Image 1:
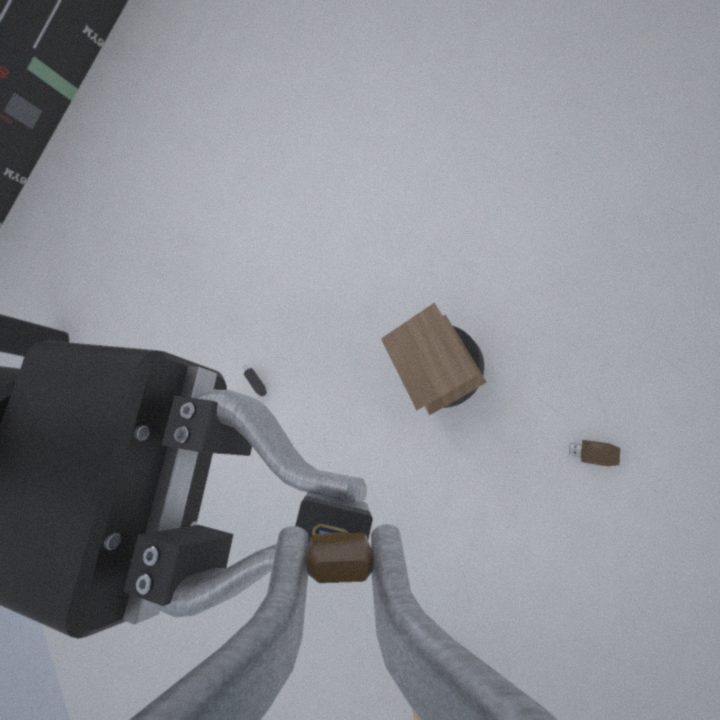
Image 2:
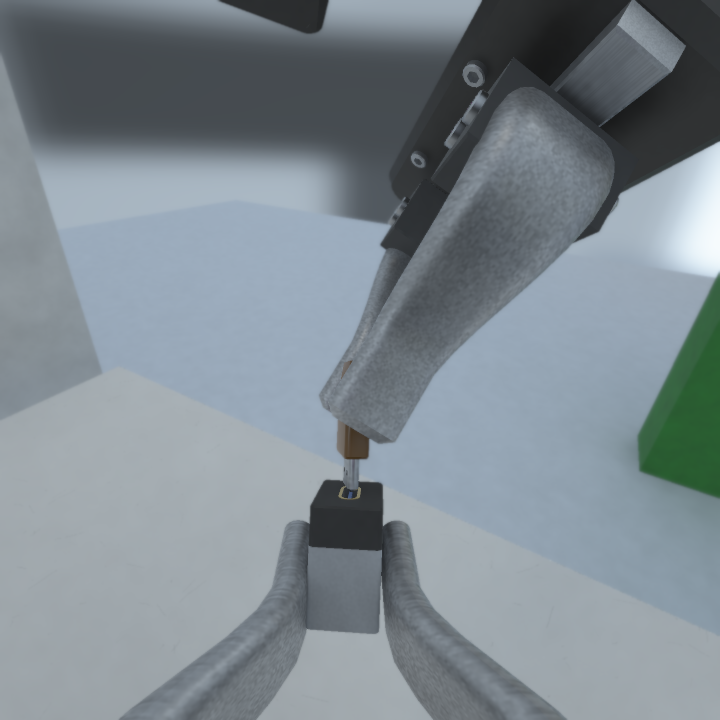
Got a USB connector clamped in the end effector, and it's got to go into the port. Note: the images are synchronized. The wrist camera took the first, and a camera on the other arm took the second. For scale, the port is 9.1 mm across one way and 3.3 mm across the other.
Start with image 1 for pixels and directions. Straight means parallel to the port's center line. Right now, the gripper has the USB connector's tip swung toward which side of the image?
Left
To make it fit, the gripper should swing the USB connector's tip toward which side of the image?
Right
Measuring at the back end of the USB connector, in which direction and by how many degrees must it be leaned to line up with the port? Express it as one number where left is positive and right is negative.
+2°
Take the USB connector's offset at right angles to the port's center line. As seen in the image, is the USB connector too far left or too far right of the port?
Too far right
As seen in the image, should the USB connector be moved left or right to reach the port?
Left
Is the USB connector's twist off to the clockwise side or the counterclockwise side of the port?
counterclockwise
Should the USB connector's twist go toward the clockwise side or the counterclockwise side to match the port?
clockwise
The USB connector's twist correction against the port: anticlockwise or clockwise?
The twist correction is clockwise.
